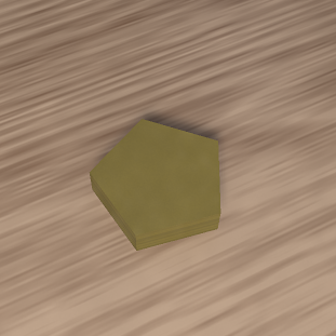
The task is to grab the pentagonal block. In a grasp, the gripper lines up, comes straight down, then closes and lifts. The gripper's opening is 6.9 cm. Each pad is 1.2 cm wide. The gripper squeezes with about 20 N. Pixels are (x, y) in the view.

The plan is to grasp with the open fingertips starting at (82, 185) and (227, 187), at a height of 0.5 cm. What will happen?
It's held firmly, and lifts cleanly.
